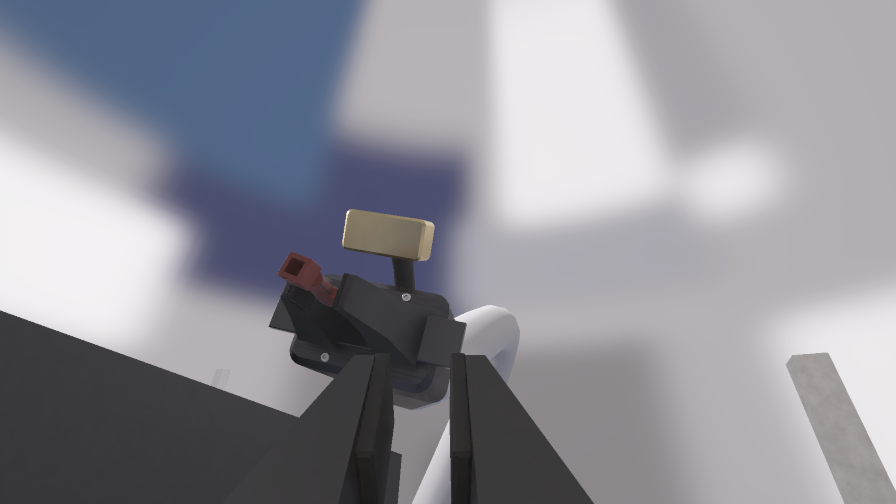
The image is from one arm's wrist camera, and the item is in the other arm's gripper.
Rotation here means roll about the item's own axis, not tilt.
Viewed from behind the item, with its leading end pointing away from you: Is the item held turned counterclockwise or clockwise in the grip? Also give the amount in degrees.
counterclockwise, 9.8 degrees
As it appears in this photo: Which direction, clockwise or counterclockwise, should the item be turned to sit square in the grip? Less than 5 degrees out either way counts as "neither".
counterclockwise
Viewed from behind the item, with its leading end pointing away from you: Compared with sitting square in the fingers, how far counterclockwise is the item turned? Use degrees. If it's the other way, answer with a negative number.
9.8
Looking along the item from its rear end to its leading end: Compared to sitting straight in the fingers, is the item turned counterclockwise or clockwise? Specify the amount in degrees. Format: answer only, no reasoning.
counterclockwise, 9.8 degrees
